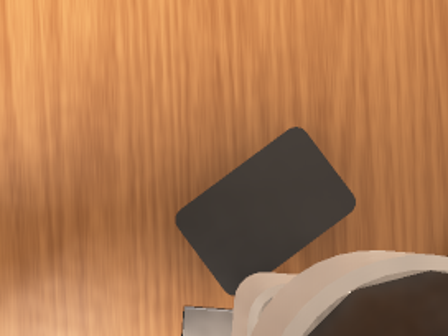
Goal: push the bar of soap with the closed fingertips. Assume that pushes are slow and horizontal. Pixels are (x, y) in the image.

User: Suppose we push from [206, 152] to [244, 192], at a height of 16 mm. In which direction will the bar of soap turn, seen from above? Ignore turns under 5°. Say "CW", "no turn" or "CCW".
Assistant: no turn
